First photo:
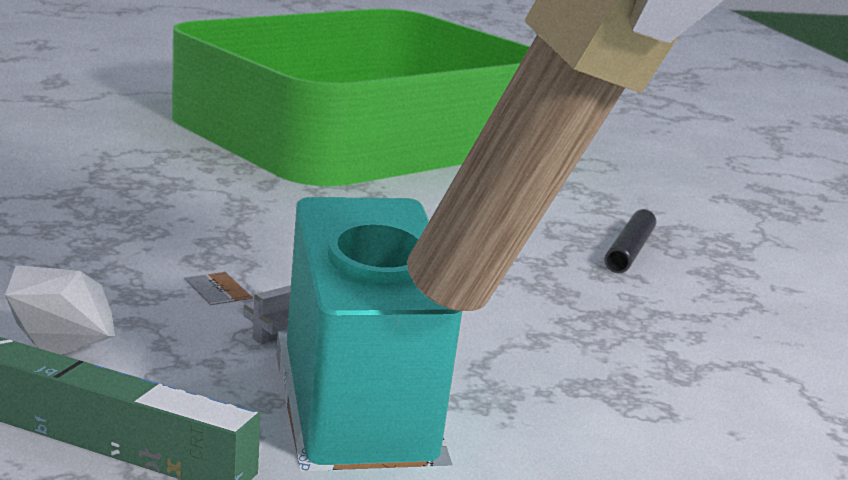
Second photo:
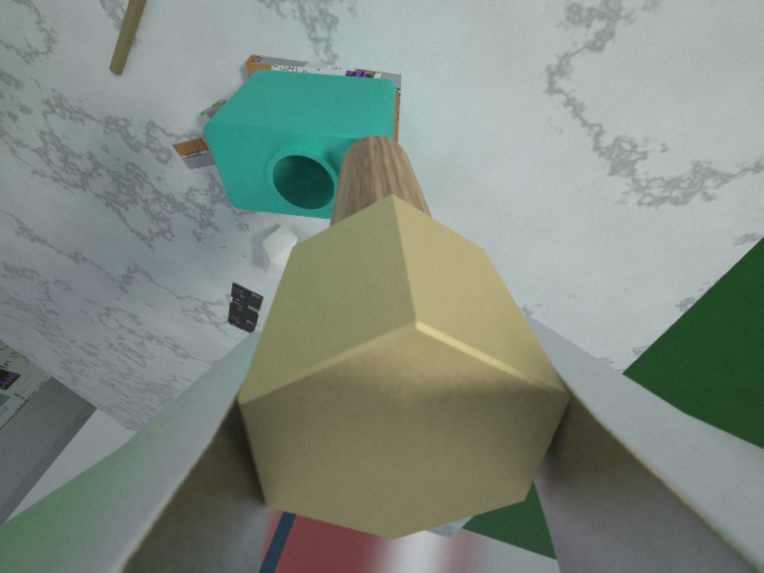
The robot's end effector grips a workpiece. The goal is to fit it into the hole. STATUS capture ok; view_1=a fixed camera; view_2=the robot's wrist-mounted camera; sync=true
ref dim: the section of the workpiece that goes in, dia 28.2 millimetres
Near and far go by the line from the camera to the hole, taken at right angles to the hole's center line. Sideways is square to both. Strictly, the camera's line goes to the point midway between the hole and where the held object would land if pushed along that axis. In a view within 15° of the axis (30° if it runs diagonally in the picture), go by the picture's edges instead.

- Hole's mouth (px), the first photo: x=380, y=245
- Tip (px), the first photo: x=445, y=283
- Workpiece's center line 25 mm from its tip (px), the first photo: x=482, y=223
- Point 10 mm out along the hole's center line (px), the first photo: x=383, y=219
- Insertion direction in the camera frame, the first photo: [-0.11, 0.87, 0.48]
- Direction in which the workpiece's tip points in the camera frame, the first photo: [-0.43, 0.73, 0.53]
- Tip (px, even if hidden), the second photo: x=375, y=171
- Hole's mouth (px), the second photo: x=303, y=183
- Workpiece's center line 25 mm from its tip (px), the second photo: x=377, y=190
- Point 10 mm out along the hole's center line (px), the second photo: x=297, y=197
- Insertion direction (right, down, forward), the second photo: [0.14, -0.75, 0.64]
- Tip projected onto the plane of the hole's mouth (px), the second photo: x=378, y=162
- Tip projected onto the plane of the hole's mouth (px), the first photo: x=443, y=300
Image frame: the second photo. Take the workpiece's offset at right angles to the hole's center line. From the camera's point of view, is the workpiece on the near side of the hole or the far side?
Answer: The near side.
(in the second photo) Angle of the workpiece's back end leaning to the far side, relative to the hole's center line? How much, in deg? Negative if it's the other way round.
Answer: -20
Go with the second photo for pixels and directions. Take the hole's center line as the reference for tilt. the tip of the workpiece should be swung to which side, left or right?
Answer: right
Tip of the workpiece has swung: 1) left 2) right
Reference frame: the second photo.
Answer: 1
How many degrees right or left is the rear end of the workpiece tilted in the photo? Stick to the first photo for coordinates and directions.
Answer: 19° right.
